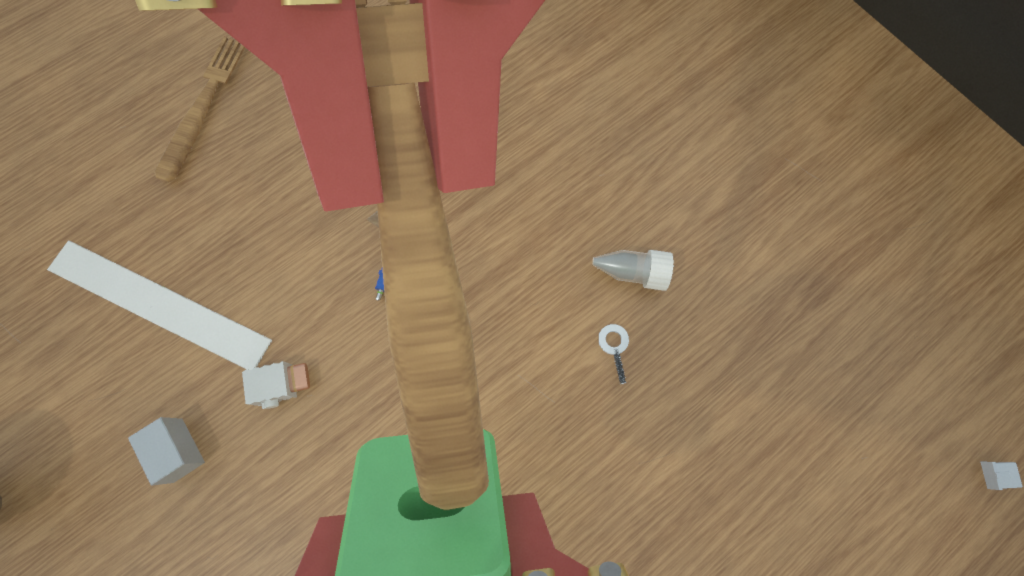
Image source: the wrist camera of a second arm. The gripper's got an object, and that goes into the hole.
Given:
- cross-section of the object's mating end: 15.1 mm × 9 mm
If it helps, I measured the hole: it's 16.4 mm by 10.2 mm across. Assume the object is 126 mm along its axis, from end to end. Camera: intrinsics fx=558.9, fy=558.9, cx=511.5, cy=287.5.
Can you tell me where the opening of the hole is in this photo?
[433, 500]
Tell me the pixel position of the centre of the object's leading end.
[456, 498]
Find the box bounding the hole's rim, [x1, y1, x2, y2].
[398, 482, 467, 520]
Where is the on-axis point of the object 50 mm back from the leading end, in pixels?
[425, 305]
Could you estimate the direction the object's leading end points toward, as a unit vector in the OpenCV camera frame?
[0.06, 0.87, 0.49]
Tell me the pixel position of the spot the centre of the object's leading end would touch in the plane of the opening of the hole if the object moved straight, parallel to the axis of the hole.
[458, 515]
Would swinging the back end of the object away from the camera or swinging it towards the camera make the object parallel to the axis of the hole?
Away
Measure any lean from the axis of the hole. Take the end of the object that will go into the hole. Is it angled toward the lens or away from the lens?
Away from the lens
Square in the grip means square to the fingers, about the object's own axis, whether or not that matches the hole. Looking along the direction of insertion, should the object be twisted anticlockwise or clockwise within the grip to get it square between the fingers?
anticlockwise
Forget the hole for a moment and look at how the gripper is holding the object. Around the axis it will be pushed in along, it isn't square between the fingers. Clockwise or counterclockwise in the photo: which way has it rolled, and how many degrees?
clockwise, 15 degrees
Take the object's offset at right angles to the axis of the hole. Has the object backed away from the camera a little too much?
No
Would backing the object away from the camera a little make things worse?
No
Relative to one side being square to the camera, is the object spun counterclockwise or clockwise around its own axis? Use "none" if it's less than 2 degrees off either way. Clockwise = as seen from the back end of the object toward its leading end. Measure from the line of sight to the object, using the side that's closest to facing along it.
Clockwise
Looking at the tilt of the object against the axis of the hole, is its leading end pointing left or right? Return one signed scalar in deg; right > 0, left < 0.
2
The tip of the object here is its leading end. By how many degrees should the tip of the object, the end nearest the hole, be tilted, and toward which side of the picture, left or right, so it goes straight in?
2° to the left
